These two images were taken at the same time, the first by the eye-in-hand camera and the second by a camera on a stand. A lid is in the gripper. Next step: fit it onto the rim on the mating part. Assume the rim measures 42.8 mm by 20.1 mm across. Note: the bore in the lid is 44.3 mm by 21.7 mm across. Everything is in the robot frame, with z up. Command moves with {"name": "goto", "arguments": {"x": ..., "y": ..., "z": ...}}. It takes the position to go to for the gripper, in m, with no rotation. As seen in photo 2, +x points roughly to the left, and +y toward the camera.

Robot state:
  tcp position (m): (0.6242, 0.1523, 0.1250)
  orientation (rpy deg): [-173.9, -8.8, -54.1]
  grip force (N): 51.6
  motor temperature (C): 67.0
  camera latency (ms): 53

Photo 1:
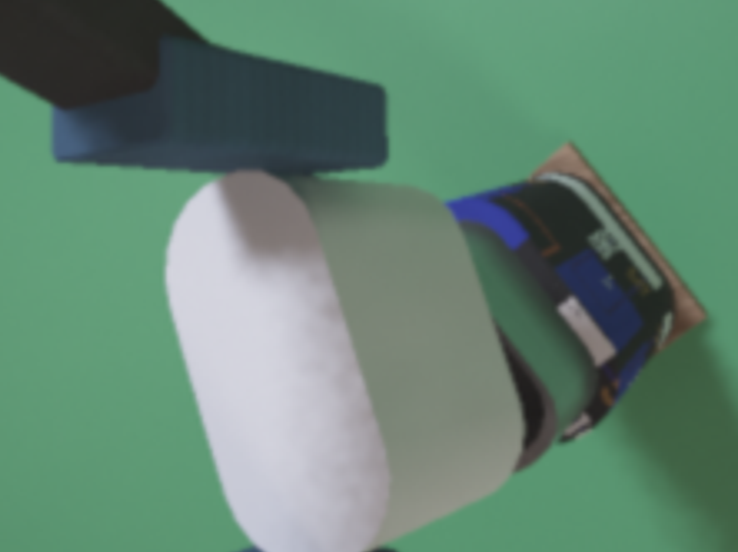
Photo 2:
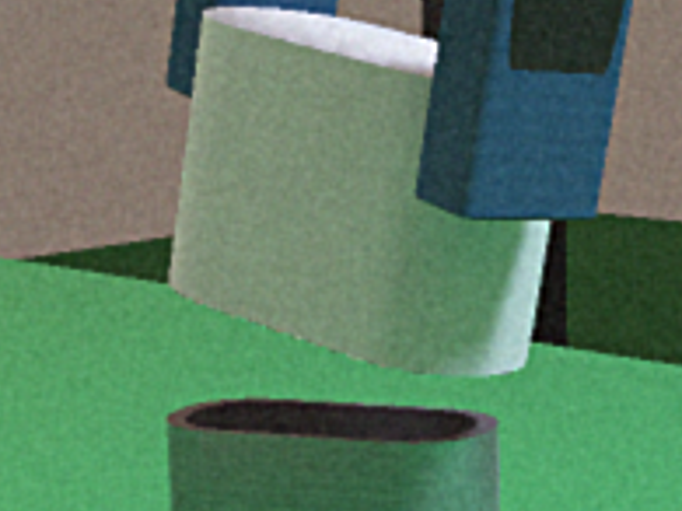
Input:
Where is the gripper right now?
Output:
(0.6242, 0.1523, 0.1250)

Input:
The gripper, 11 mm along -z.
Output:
{"name": "goto", "arguments": {"x": 0.6242, "y": 0.1523, "z": 0.1140}}
